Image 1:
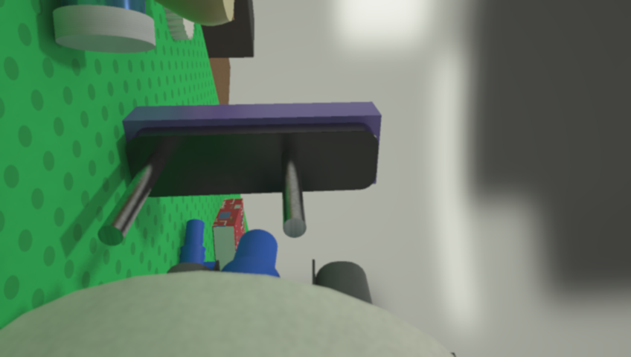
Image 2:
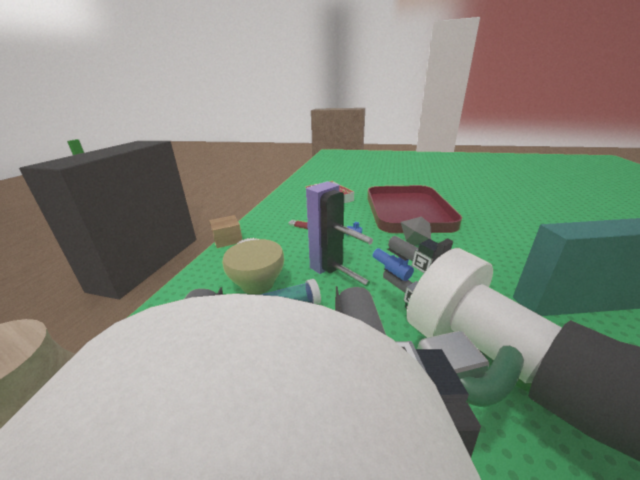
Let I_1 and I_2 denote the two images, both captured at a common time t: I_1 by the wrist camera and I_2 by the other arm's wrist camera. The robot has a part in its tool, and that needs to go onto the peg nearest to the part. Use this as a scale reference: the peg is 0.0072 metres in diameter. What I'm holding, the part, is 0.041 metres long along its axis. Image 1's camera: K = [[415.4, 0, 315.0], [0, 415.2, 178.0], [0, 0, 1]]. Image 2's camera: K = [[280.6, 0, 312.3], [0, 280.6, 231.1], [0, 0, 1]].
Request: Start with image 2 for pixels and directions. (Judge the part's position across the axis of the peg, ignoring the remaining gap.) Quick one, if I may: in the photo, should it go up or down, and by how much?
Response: Up, 8.4 mm
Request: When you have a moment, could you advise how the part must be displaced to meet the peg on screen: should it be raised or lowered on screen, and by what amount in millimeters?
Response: Raised, 8.4 mm
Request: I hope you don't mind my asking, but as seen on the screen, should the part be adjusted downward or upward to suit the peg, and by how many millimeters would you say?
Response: Upward, 8.4 mm
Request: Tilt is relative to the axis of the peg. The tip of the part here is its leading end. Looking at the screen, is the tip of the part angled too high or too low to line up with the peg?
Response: Too high
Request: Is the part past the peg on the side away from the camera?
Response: Yes
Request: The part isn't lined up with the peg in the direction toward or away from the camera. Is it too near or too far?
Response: Too far
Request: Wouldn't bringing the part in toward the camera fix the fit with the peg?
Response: Yes
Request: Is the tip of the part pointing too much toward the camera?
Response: No
